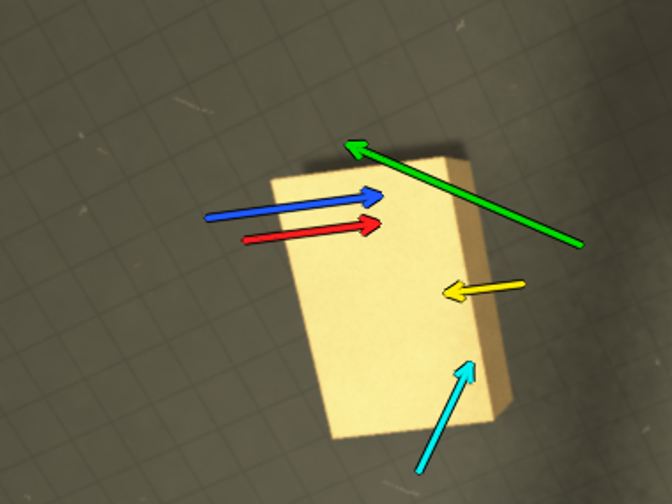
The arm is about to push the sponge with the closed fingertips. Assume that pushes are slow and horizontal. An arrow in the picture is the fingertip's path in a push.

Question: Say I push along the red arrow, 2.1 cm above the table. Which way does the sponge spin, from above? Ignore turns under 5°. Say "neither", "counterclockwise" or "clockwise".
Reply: clockwise

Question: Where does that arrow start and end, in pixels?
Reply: From (245, 240) to (376, 223)
